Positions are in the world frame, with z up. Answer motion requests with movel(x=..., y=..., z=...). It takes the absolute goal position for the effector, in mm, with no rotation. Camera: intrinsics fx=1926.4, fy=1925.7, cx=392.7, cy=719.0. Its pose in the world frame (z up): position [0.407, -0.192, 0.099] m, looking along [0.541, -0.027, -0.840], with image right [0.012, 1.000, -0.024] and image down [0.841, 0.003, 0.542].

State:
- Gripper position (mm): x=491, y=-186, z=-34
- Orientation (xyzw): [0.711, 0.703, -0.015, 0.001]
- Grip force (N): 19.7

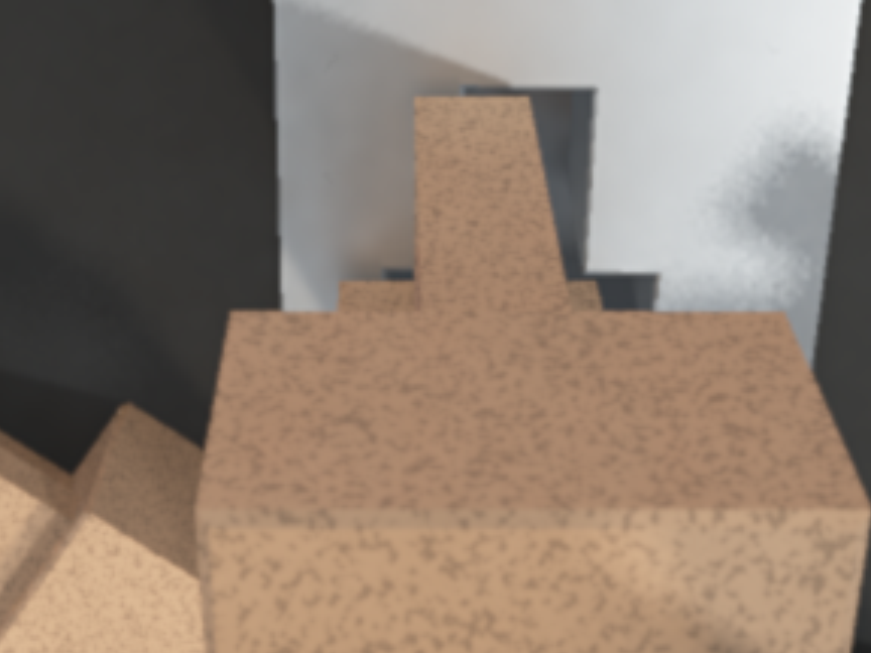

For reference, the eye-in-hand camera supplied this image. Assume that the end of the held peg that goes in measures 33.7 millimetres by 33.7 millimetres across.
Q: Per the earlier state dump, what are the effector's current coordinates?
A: x=491, y=-186, z=-34
